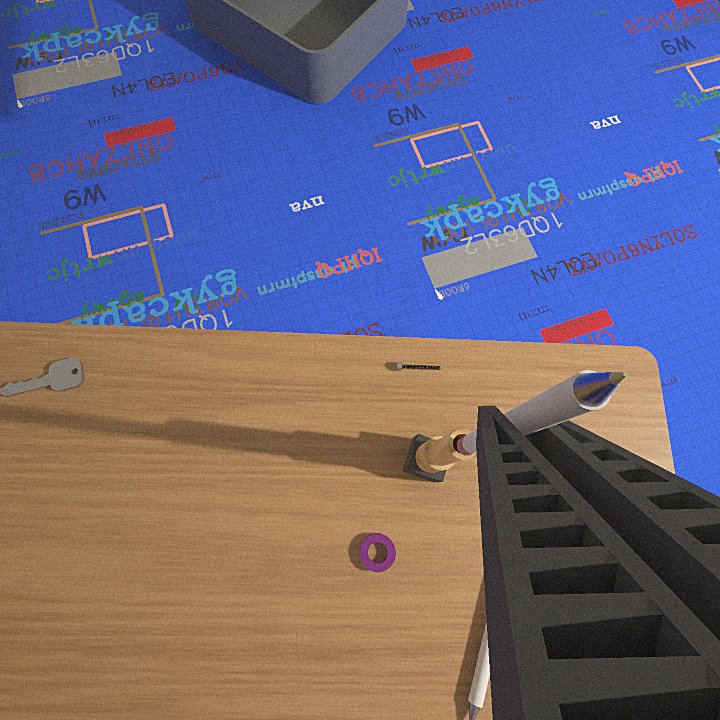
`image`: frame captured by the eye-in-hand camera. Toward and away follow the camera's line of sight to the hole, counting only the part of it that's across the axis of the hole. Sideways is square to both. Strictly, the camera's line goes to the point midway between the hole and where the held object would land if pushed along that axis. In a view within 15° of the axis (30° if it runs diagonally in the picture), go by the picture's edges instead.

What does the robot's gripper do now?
Shift the grasped pen 1.3 mm toward the top of the picture. Then slide it straight in.
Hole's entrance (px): (462, 443)
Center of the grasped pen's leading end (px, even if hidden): (465, 446)
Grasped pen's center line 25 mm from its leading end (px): (481, 439)
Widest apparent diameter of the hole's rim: 21 px
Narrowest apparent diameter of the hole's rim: 19 px
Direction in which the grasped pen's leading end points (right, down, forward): [0.00, 0.28, 0.96]
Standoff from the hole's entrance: 3.0 mm
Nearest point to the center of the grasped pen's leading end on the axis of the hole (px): (464, 443)
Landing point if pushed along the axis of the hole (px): (463, 447)
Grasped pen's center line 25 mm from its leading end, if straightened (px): (484, 439)
